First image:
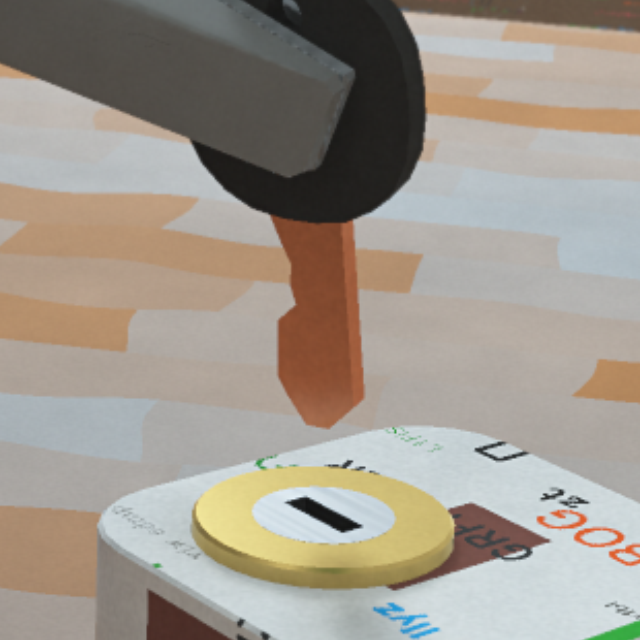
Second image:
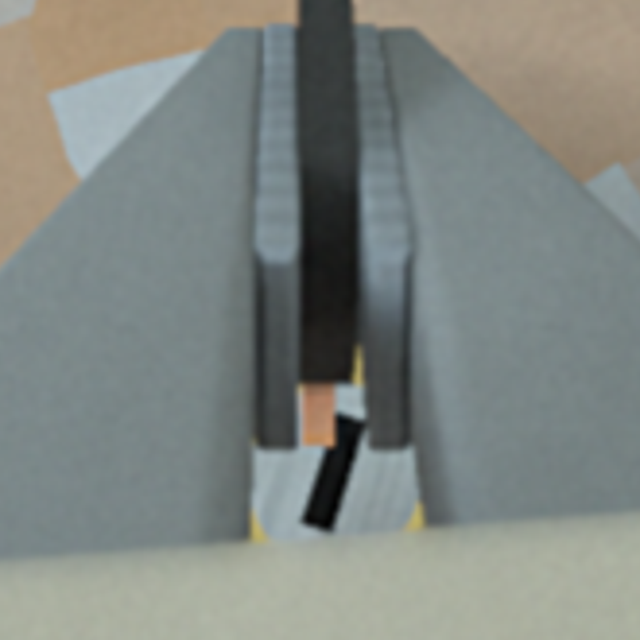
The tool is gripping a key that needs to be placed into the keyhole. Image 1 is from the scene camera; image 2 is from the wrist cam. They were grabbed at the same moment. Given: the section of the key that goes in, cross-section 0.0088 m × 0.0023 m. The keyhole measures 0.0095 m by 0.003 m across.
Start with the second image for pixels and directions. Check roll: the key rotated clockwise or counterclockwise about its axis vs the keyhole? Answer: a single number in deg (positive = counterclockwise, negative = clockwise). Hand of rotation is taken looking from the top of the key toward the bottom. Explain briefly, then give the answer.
Across its bottom, its midline runs from (301, 418) to (330, 418)
Matched to the keyhole, that would run from (302, 412) to (329, 423)
So it's rolled about 21° counterclockwise
Answer: +21
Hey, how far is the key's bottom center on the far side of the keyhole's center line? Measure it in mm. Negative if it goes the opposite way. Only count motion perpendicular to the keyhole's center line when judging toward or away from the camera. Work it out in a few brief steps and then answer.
The second image: bottom at (316, 418), keyhole at (334, 470)
The first image: bottom at (323, 422), keyhole at (323, 514)
Let g be the gap along the axis, d the offset away from the second image's camera, and s the offset to the right in the second image
s ≈ -0.5 mm
In the second image it looks 3.8 mm out along the axis: 0.46 g + 0.89 d = 3.8
In the first image it looks 9.4 mm out along the axis: 0.92 g - 0.1 d - 0.38 s = 9.4
Solving: g = 9.9 mm, d = -0.9 mm
Answer: -0.9
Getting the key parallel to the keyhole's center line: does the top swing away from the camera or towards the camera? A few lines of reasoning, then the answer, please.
Bottom at (316, 418)
30 mm back along its center line: (321, 198)
If it were straight, that would be at (257, 178)
The difference has a component of 33.6 px towards the camera
At about 12.66 px/mm, that's 33.6 / 12.66 = 2.7 mm
Its top leans asin(2.7 / 30) = 5° that way, so its bottom points away from the camera
Answer: Away
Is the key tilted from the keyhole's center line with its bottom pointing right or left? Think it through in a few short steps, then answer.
Bottom at (316, 418)
30 mm back along its center line: (321, 198)
If it were straight, that would be at (257, 178)
The difference has a component of 56.6 px right
At about 14.93 px/mm, that's 56.6 / 14.93 = 3.8 mm
Its top leans asin(3.8 / 30) = 7° that way, so its bottom points left
Answer: Left
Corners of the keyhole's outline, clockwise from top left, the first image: (283, 502), (305, 496), (364, 527), (342, 533)
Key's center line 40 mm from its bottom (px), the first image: (294, 42)
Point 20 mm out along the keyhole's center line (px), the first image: (334, 331)
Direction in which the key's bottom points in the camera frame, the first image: [0.06, 0.88, 0.47]
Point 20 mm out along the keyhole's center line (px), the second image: (302, 335)
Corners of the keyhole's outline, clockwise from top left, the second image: (336, 411), (368, 421), (333, 535), (298, 523)
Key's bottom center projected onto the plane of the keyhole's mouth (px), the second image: (331, 482)
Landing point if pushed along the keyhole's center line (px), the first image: (317, 511)
